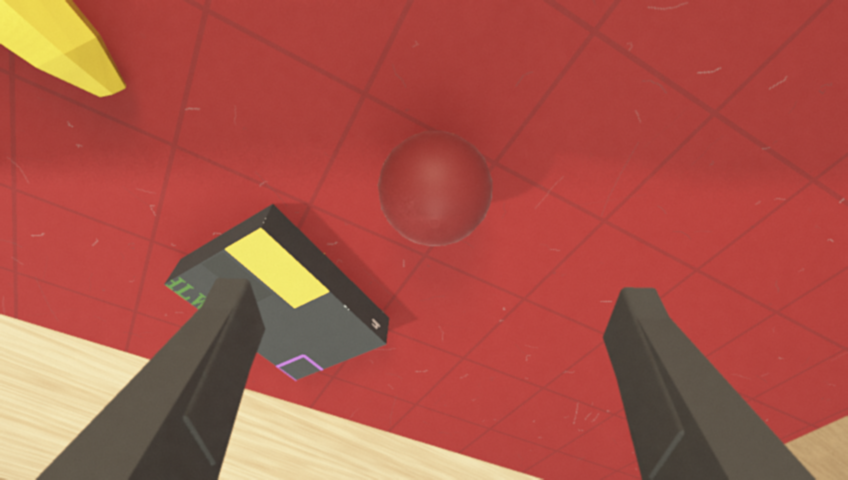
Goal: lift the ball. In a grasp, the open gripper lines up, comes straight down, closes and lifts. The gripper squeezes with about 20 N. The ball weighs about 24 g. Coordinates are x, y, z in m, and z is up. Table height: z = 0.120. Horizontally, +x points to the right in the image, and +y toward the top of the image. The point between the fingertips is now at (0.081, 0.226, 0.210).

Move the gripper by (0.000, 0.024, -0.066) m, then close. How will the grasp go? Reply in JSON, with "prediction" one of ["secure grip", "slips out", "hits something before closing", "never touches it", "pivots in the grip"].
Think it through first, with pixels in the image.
Open fingertips: (304, 106) and (574, 110)
Their height above the table: 0.024 m
Way in: clear.
Between the pads: nothing. They close 0.004 m to the side of it.
Answer: {"prediction": "never touches it"}

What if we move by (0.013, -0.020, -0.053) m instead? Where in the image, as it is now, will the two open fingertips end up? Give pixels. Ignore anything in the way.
(349, 235) and (590, 240)

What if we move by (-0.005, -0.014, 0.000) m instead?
(252, 340) and (577, 348)

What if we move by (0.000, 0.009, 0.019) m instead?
(221, 342) and (647, 353)

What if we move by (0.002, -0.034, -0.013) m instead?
(301, 349) and (579, 356)
